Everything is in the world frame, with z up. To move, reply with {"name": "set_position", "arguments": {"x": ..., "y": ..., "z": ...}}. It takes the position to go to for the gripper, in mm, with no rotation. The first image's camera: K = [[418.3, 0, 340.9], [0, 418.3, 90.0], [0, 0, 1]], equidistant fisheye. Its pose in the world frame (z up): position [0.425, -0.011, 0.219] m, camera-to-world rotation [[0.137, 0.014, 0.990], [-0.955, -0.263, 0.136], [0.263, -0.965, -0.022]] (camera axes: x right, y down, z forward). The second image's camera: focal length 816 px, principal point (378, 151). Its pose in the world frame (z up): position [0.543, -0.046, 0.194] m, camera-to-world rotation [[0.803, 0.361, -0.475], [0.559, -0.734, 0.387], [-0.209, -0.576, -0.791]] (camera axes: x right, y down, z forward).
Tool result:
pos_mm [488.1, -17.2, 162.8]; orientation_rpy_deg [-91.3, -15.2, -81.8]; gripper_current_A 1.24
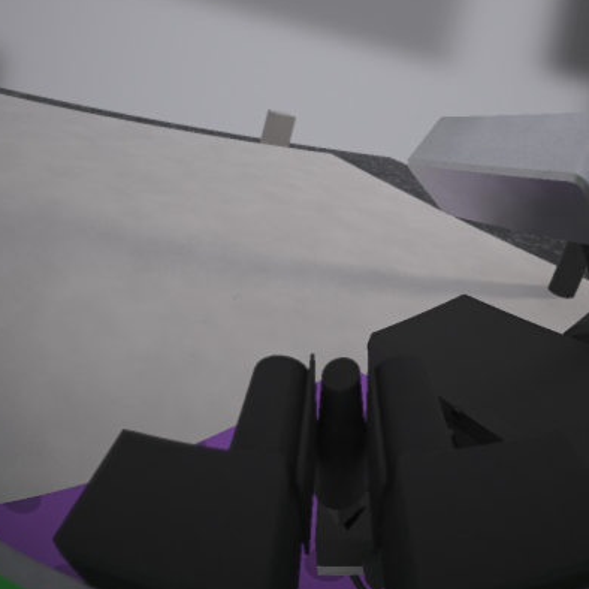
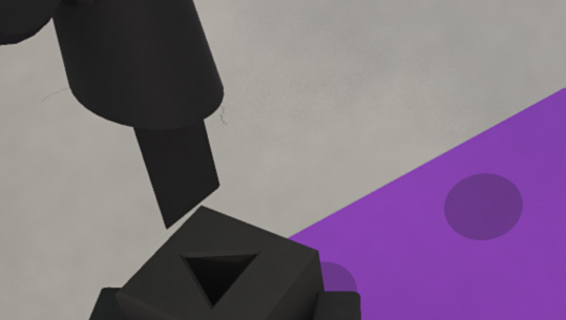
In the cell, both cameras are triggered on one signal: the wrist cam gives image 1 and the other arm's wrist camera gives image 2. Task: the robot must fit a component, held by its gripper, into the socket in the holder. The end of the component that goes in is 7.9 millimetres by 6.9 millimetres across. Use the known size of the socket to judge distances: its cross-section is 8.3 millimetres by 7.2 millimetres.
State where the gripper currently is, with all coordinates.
[488.1, -17.2, 162.8]
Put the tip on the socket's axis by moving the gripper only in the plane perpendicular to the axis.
{"name": "set_position", "arguments": {"x": 492.9, "y": -18.1, "z": 163.0}}
